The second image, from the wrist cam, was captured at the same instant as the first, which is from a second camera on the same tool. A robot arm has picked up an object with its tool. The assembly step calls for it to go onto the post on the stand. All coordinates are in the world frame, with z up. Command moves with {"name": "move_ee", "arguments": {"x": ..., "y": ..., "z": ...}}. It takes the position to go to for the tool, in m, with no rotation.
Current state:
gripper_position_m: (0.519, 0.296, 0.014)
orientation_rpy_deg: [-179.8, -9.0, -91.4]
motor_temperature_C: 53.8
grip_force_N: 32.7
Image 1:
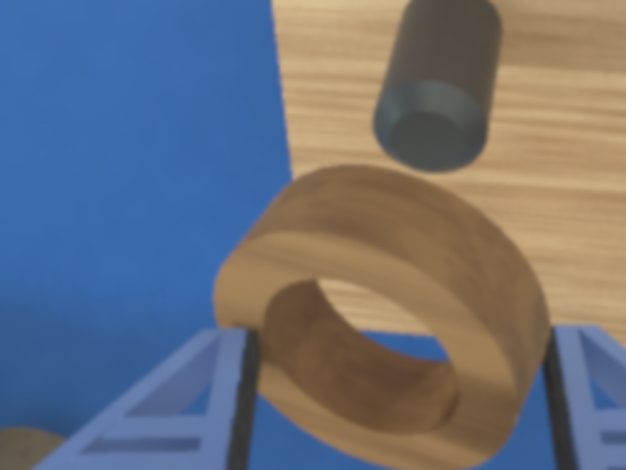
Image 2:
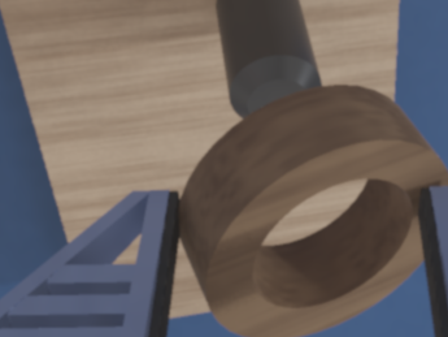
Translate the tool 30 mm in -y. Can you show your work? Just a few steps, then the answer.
Now at (0.519, 0.296, 0.014)
Move by (0.000, -0.030, 0.000)
x: 0.519 + 0.000 = 0.519
y: 0.296 - 0.030 = 0.266
z: 0.014 + 0.000 = 0.014
So: {"name": "move_ee", "arguments": {"x": 0.519, "y": 0.266, "z": 0.014}}
